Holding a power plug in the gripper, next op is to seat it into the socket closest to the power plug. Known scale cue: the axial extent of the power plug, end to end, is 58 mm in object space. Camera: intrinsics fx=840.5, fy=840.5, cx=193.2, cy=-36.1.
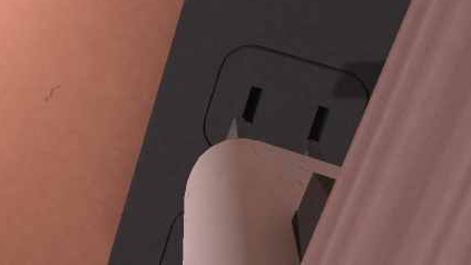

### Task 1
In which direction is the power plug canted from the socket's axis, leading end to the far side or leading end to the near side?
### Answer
near side
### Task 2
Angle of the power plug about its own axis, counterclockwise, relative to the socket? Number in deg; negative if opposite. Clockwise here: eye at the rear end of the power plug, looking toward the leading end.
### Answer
-3
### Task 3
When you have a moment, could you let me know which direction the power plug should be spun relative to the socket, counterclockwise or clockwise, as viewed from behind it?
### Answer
Counterclockwise
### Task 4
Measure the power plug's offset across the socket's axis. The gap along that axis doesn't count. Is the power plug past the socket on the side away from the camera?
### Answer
No
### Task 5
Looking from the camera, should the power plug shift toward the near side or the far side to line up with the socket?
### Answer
Far side
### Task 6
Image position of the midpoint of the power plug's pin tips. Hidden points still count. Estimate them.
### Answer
(270, 145)
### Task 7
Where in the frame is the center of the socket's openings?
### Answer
(285, 114)
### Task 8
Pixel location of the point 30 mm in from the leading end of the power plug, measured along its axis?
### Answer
(290, 251)
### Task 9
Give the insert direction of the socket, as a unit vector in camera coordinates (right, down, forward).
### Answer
[0.06, -0.22, 0.97]
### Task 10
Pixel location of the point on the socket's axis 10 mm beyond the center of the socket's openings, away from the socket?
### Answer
(288, 137)
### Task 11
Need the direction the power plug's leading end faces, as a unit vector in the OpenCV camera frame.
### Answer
[0.00, -0.24, 0.97]
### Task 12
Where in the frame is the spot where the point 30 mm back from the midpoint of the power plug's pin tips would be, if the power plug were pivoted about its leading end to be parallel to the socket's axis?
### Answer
(276, 246)
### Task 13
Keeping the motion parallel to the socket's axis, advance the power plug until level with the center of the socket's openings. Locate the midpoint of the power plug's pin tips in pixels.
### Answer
(267, 101)
